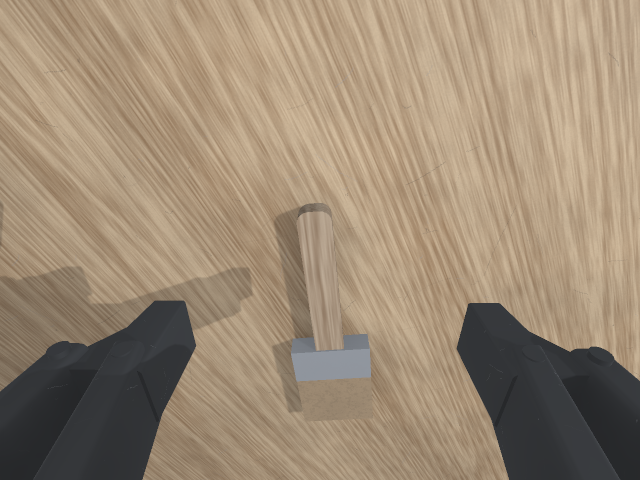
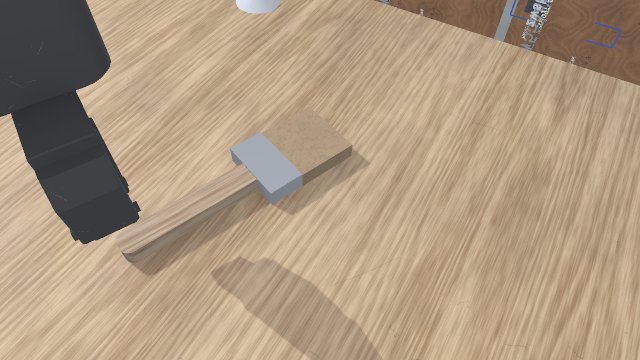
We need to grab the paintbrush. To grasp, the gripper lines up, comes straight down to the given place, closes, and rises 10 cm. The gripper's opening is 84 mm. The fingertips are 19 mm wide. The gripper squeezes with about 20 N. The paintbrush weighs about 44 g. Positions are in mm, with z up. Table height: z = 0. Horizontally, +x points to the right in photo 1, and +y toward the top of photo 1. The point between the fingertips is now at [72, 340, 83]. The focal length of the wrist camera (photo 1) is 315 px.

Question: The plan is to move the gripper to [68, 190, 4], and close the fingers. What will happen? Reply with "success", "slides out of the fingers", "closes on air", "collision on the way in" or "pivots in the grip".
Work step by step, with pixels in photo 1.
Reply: Open fingertips: [264, 403] and [375, 405]
Their height above the table: 4 mm
Way in: clear.
The fingers overlap it by 8 mm from their tips.
Width at the pads: 50 mm
Once gripped, the pads press on it head-on.
Weight: about 44 g
Center of mass: [330, 348], 61 mm horizontally from the middle of where it's gripped
The pads can hold that.
Answer: success

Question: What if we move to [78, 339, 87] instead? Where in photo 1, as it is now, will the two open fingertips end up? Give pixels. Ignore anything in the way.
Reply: [207, 336] and [487, 339]
